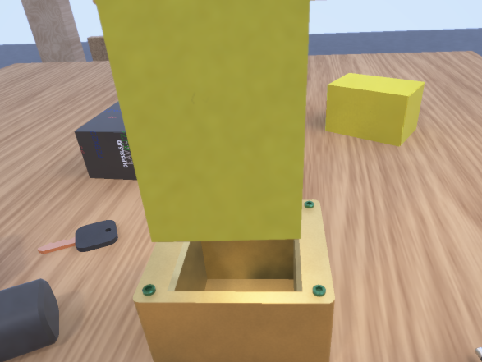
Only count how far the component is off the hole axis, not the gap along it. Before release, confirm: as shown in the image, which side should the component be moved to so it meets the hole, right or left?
Right
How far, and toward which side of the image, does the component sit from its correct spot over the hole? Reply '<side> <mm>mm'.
left 1.8mm
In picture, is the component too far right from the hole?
No
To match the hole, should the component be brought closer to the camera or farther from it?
Farther
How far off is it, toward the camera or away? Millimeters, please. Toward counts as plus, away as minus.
+10.9 mm
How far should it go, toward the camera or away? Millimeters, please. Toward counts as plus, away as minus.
-10.9 mm
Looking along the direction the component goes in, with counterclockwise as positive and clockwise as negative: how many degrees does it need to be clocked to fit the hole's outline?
-2.8°
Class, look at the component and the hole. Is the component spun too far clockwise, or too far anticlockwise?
anticlockwise
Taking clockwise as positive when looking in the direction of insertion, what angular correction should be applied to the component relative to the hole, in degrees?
2.8°
